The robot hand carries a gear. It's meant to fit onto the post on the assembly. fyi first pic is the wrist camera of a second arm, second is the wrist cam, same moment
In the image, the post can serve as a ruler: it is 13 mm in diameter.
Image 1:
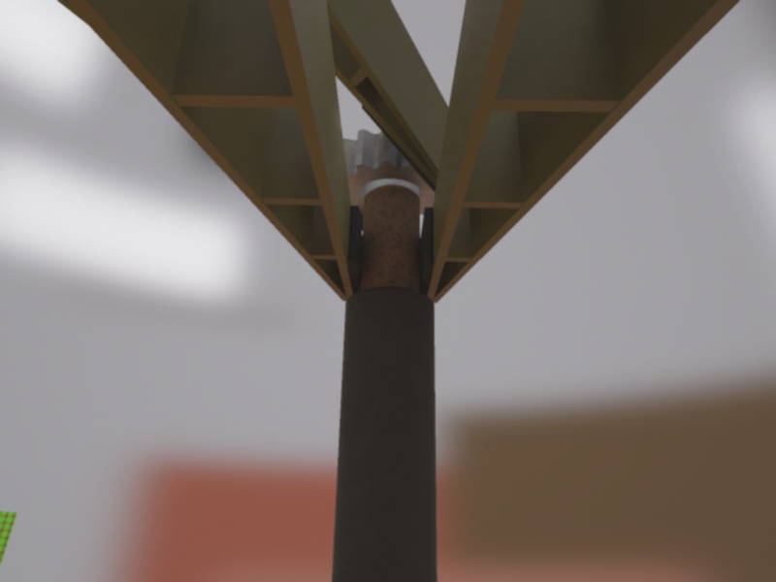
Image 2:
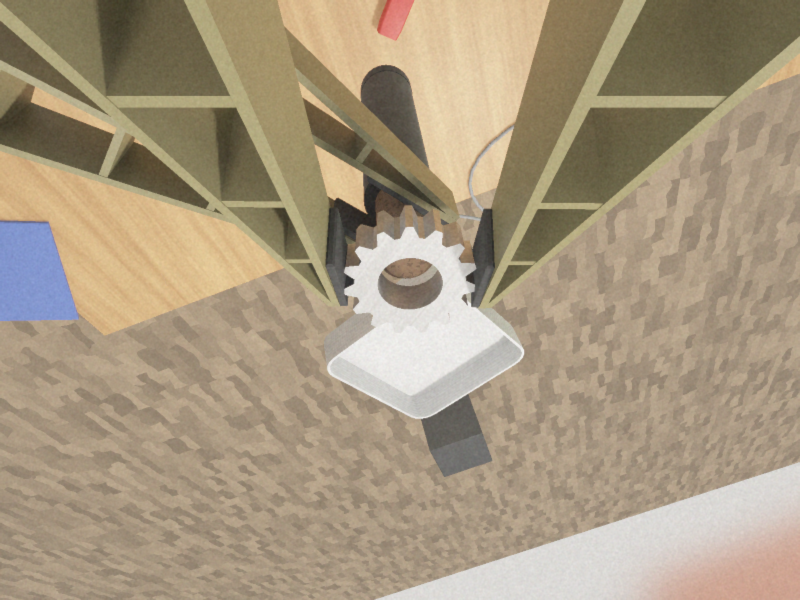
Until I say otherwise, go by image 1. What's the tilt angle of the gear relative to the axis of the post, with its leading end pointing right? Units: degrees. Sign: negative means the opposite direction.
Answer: -1

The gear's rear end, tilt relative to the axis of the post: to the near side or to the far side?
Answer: Near side

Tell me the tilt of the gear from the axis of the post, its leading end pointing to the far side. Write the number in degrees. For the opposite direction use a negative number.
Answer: 3
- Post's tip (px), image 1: (392, 196)
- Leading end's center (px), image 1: (391, 193)
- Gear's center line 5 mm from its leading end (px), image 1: (391, 174)
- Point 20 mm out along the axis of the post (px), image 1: (393, 124)
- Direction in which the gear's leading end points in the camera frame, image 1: [-0.04, 0.96, -0.28]
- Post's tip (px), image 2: (407, 259)
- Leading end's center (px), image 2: (408, 261)
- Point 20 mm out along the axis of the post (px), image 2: (414, 319)
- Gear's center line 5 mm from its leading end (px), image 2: (409, 275)
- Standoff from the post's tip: 0.08 cm
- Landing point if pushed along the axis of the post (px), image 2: (408, 259)
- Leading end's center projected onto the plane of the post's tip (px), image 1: (391, 196)
